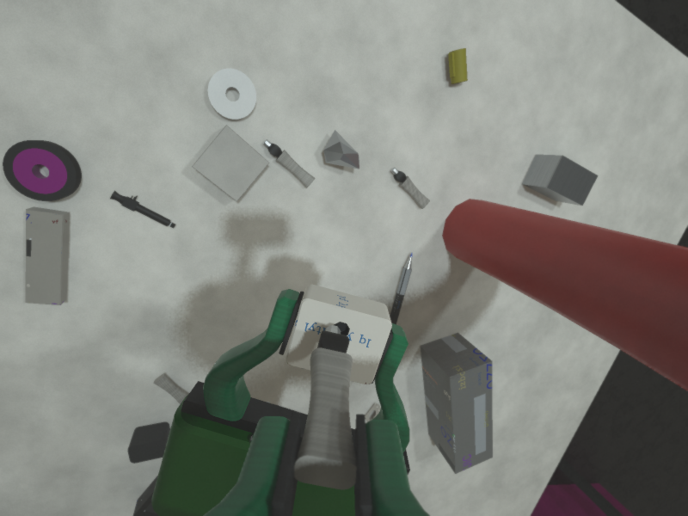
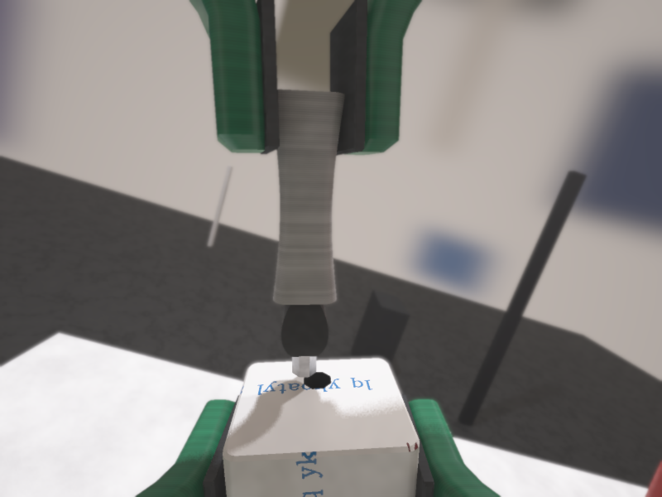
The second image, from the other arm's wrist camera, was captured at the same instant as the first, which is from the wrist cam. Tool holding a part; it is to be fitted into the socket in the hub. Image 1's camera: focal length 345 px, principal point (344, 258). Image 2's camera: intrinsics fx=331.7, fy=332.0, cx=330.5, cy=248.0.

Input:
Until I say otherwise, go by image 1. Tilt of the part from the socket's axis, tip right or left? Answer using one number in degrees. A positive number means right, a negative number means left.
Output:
-1
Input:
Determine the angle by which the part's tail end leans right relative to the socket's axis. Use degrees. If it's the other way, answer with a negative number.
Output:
1
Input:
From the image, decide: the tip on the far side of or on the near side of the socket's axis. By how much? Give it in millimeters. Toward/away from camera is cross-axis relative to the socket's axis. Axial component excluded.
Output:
0 mm
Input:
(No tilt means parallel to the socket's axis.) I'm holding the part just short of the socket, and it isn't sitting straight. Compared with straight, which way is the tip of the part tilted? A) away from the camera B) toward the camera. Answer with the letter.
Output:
B
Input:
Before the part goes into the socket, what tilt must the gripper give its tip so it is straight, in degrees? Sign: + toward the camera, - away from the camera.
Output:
-3°
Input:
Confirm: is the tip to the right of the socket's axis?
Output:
no
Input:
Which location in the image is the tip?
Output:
(332, 331)
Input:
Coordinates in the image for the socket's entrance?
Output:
(340, 329)
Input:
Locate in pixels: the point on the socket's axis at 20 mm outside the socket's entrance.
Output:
(339, 359)
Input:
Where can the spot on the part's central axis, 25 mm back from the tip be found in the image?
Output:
(330, 375)
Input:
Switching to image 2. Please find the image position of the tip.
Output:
(304, 369)
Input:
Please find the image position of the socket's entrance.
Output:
(317, 380)
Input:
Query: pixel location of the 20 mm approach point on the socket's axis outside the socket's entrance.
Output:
(316, 296)
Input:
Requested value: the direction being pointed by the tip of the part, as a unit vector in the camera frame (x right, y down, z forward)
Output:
[-0.03, 0.96, 0.28]
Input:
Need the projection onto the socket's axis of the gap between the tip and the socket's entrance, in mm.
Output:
3 mm
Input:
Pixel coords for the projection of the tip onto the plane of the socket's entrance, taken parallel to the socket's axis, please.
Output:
(304, 380)
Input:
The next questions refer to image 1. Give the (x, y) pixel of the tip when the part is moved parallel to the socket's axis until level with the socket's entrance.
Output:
(333, 328)
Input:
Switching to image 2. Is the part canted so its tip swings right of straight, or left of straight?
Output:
Left
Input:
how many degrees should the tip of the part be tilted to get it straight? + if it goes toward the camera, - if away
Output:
+3°
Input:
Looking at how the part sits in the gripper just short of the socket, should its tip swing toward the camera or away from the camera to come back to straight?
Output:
Its tip should swing 3° toward the camera.
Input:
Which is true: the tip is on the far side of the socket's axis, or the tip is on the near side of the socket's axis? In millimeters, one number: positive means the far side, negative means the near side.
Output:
0
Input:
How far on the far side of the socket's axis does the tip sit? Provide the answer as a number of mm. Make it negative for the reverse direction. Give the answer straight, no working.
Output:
0
